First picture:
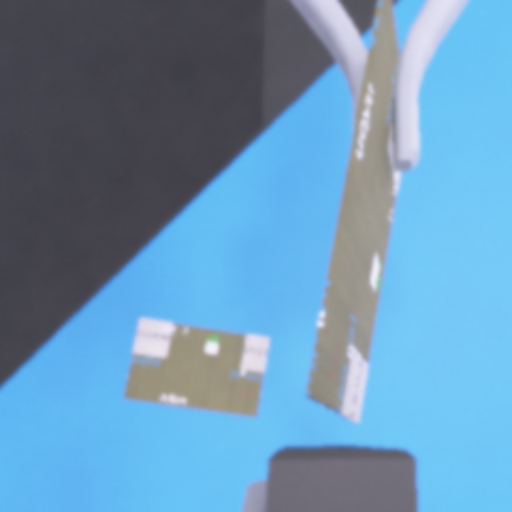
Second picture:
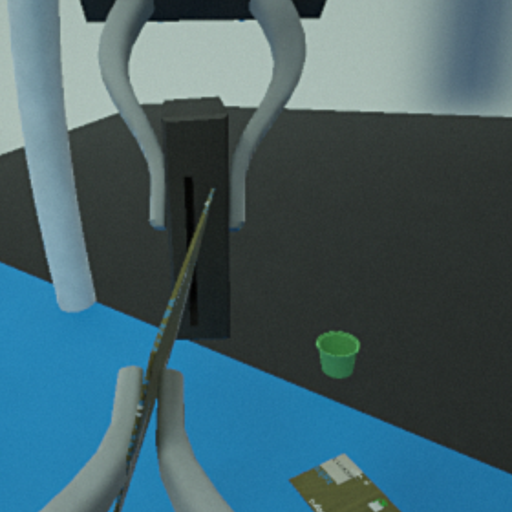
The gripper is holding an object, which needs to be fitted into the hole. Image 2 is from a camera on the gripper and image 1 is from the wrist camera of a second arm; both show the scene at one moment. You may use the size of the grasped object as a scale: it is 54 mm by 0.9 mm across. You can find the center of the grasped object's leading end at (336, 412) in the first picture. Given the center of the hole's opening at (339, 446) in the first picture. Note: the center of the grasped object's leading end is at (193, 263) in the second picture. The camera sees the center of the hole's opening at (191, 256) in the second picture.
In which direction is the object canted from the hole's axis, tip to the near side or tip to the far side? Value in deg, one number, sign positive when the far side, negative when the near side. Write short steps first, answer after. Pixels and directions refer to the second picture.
Tip at (193, 263)
50 mm back along its center line: (164, 352)
If it were straight, that would be at (200, 351)
The difference has a component of 1.5 px to the far side
At about 3.41 px/mm, that's 1.5 / 3.41 = 0.4 mm
Its tail end leans asin(0.4 / 50) = 0° that way
So: 0
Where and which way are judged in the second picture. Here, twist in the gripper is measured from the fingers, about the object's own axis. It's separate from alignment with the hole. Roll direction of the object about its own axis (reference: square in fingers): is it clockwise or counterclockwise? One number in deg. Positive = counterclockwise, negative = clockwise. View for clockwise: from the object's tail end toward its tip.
-8
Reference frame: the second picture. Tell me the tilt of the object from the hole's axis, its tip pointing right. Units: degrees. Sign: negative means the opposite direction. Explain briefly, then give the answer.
Tip at (193, 263)
50 mm back along its center line: (164, 352)
If it were straight, that would be at (200, 351)
The difference has a component of 36.1 px left
At about 4.08 px/mm, that's 36.1 / 4.08 = 8.8 mm
Its tail end leans asin(8.8 / 50) = 10° that way, so its tip points right
So: 10
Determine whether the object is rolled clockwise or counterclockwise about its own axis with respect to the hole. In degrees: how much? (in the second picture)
clockwise, 15°
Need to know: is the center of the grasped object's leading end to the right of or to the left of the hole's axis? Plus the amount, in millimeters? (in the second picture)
right, 0.6 mm
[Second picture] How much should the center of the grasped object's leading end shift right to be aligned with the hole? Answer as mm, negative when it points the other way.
-0.6
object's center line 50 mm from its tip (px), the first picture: (374, 196)
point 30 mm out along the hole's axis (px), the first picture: (339, 308)
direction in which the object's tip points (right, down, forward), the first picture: [-0.17, 0.97, -0.18]
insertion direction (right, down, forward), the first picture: [0.00, 0.99, -0.16]
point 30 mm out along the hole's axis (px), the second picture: (194, 298)
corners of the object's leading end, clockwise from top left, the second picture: (210, 191), (213, 192), (179, 326), (176, 326)
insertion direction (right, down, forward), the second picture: [0.05, -0.41, 0.91]
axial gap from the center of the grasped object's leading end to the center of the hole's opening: 7.1 mm
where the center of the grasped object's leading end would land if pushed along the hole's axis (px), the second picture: (193, 255)
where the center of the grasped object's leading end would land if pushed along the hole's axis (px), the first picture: (336, 446)
